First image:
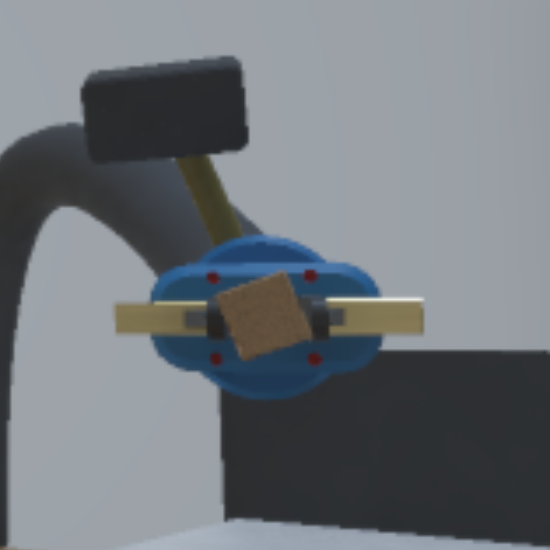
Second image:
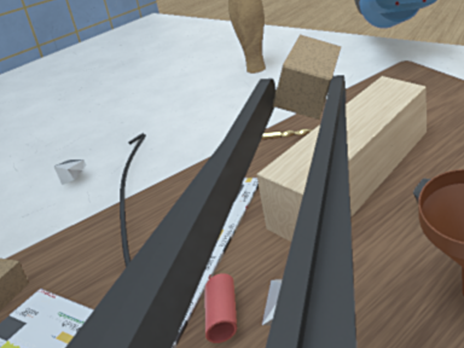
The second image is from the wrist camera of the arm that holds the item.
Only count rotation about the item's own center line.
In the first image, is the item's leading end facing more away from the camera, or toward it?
Toward
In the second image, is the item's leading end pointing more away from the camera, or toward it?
Away
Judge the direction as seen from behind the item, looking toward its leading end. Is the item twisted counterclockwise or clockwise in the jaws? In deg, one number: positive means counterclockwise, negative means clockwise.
-20
